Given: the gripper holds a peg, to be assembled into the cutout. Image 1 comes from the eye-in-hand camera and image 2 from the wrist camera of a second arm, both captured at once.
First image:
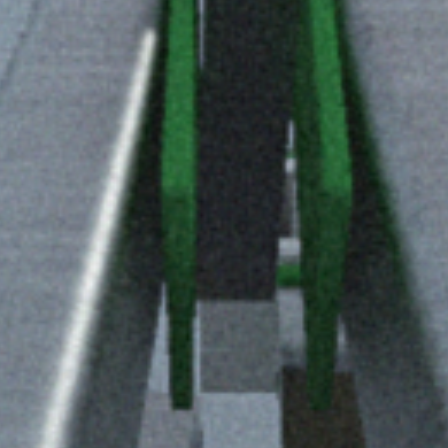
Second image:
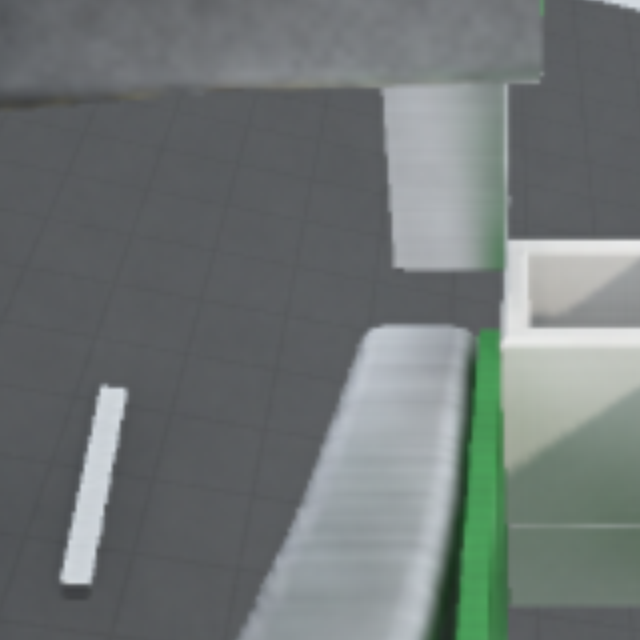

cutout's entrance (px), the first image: [255, 202]
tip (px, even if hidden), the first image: [234, 270]
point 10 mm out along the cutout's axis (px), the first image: [257, 138]
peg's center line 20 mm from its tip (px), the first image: [242, 128]
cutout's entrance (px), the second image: [588, 286]
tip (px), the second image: [453, 242]
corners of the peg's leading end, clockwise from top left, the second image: [411, 214], [501, 215], [498, 271], [403, 270]
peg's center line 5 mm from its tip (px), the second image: [451, 181]
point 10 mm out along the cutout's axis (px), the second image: [590, 160]
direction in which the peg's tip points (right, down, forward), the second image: [-0.02, 0.76, 0.65]
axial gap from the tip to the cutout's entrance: 2.1 mm
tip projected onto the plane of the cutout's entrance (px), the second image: [455, 266]
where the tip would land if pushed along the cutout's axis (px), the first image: [233, 283]

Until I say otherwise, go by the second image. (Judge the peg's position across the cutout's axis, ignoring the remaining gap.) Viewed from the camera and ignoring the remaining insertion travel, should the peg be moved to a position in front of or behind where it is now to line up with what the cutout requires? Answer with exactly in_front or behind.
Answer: in_front

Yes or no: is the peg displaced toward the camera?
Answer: No

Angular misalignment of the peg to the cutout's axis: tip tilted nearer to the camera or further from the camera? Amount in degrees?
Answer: 2 degrees further
